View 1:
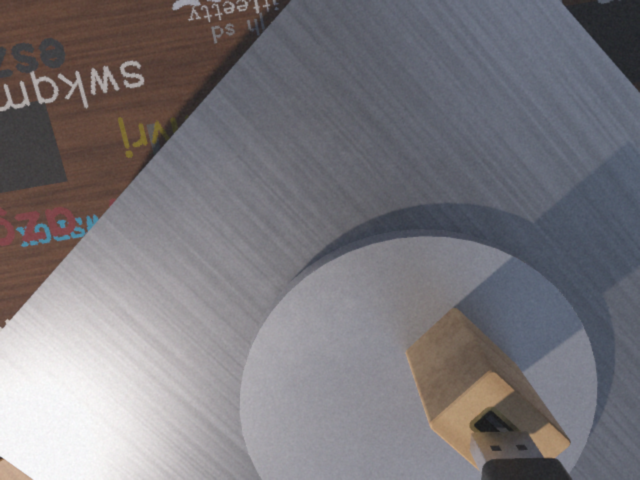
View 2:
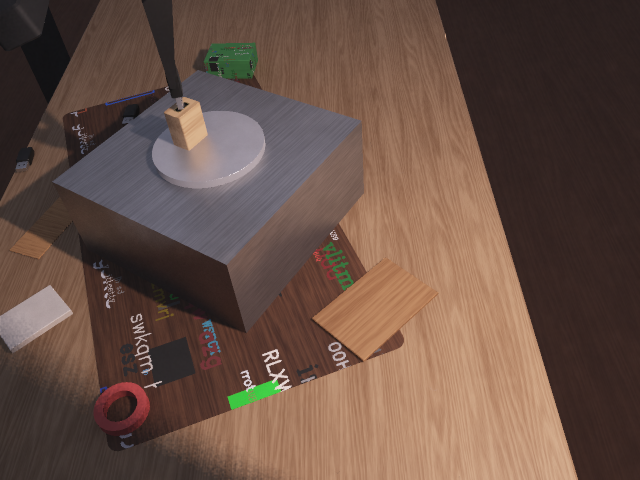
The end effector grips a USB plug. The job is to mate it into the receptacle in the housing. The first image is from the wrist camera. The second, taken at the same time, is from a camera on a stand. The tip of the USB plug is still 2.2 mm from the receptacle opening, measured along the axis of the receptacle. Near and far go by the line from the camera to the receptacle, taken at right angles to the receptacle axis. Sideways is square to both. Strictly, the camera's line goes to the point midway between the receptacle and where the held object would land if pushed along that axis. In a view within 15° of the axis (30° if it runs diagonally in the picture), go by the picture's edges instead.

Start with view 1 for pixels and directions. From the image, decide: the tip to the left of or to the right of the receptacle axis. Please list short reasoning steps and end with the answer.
Tip at (498, 440), receptacle at (501, 435)
Gap along the axis ≈ 2.2 mm
Pushed straight in, it lands at (495, 434)
Its miss has a component of 5.3 px to the left
Scale that way ≈ 4.72 px/mm
Offset = 5.3 / 4.72 = 1.1 mm
Answer: Left

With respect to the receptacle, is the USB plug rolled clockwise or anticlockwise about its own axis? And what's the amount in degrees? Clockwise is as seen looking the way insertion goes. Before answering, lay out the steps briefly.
Across its tip, its midline runs from (469, 441) to (526, 439)
Matched to the receptacle, that would run from (479, 423) to (516, 457)
So it's rolled about 44° anticlockwise
Answer: 44 degrees anticlockwise
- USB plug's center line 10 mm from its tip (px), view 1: (515, 471)
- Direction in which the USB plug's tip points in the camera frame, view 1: [-0.04, -0.27, 0.96]
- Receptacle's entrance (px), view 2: (181, 107)
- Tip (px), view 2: (180, 105)
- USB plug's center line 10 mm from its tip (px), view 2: (177, 95)
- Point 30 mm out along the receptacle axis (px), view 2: (172, 75)
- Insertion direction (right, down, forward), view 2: [0.09, 0.68, 0.73]
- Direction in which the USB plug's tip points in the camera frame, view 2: [0.09, 0.70, 0.71]
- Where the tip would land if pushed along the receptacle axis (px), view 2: (181, 108)

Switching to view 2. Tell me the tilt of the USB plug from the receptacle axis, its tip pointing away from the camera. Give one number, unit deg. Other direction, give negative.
-2

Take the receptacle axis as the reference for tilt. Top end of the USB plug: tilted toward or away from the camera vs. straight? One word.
away
